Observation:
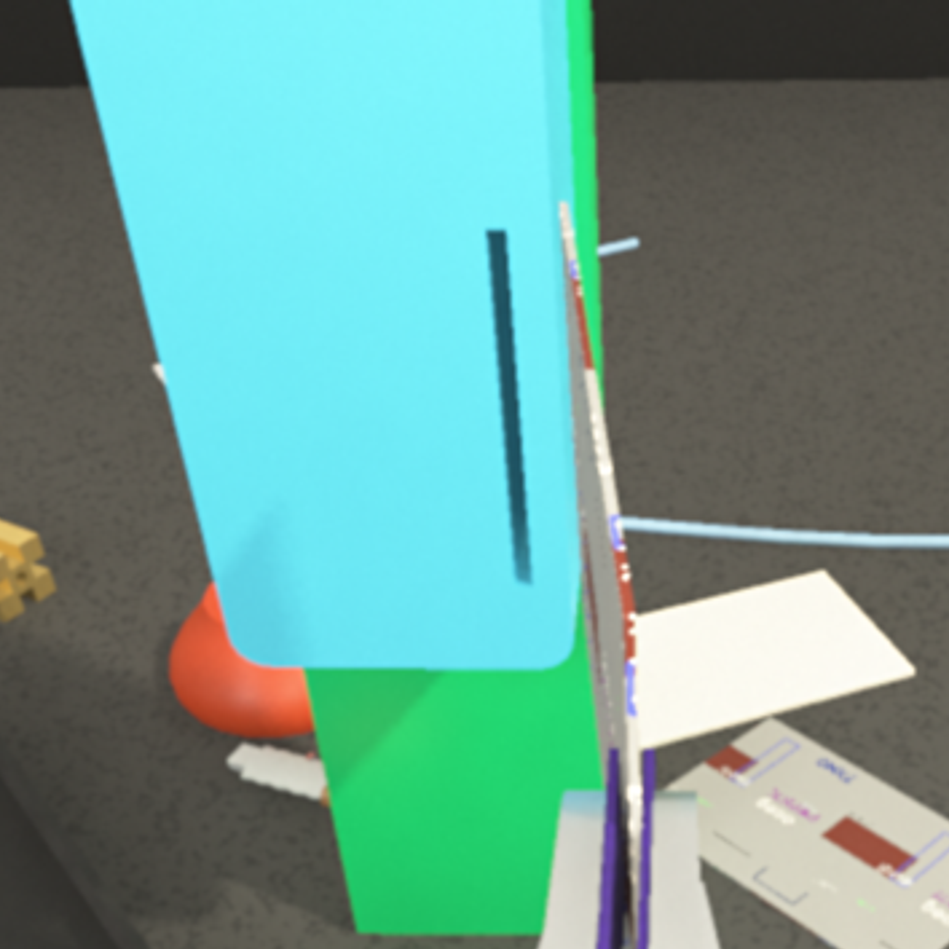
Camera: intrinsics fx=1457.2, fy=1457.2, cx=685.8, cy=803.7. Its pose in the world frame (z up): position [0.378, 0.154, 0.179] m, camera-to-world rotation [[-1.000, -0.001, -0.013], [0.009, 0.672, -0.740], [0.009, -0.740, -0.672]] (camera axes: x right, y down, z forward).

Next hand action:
Tilt the grasped plastic card's rear end 6° left and 3° away from the camera, pivoting on its tip. Shift the grasped plastic card 8.4 mm left and 14.8 mm away from the camera. Then guide it straight in.

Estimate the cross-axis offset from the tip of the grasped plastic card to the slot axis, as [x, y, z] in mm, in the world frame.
[11.1, -0.1, -12.9]

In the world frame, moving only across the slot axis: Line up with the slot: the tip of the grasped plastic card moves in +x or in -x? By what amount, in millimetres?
+x, 11.1 mm

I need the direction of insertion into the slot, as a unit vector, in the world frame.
[-0.01, -1.00, 0.00]

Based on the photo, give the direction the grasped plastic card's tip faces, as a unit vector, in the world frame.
[0.11, -0.99, -0.02]
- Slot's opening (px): (511,423)
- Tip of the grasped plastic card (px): (575,419)
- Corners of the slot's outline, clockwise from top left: (485,229), (506,229), (533,586), (514,585)
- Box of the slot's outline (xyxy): [485, 229, 533, 586]
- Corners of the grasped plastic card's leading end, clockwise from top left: (559,213), (567,213), (587,589), (581,590)
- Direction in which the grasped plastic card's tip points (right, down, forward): [-0.12, -0.65, 0.75]
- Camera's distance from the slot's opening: 22.0 cm

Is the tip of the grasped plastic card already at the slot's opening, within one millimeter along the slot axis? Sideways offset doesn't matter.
No
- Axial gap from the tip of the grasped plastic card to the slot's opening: 23.3 mm
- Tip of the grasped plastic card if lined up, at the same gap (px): (495,507)
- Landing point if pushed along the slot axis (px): (584,339)
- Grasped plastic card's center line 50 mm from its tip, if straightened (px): (547,652)
